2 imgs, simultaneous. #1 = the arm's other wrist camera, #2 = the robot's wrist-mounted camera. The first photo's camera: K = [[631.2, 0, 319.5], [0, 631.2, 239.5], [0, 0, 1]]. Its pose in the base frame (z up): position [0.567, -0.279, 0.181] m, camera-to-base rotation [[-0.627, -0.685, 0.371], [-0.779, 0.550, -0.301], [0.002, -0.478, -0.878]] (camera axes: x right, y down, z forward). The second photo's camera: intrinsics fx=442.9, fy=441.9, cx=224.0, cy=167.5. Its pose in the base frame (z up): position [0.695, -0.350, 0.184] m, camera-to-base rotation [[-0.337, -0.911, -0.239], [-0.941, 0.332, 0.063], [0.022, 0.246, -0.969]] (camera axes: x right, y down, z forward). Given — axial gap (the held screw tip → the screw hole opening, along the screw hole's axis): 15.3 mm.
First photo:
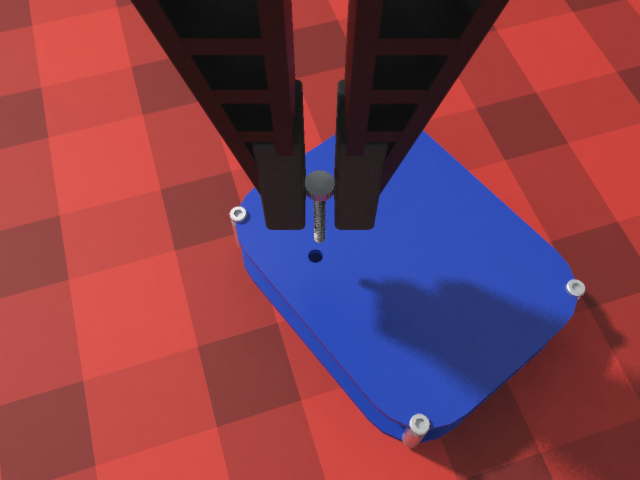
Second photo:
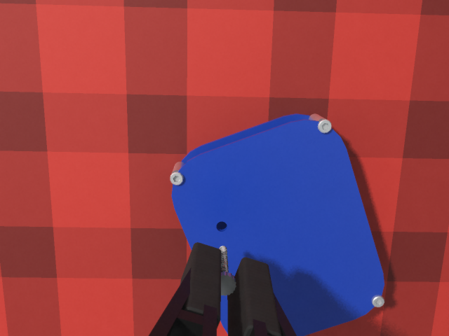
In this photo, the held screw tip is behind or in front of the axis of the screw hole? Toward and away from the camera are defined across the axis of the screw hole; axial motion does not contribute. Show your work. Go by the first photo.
The first photo: leading end at (319, 238), screw hole at (315, 256)
The second photo: leading end at (223, 249), screw hole at (221, 226)
Let g be the gap along the axis, d the offset away from the first photo's camera, and s the offset to the right in the first photo
s ≈ 1.1 mm
In the first photo it looks 4.6 mm out along the axis: 0.46 g + 0.89 d - 0.01 s = 4.6
In the second photo it looks 8.3 mm out along the axis: 0.37 g - 0.87 d + 0.33 s = 8.3
Solving: g = 15.2 mm, d = -2.7 mm
Answer: in front
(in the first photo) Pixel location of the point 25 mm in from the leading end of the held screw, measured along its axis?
(319, 186)
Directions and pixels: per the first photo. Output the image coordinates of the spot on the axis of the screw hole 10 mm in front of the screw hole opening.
(315, 239)
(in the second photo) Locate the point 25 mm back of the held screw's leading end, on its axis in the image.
(224, 283)
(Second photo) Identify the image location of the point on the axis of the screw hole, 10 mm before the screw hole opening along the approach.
(222, 236)
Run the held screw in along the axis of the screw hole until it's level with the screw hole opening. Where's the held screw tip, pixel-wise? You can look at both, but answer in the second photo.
(222, 233)
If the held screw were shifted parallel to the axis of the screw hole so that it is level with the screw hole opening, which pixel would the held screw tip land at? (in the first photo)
(319, 264)
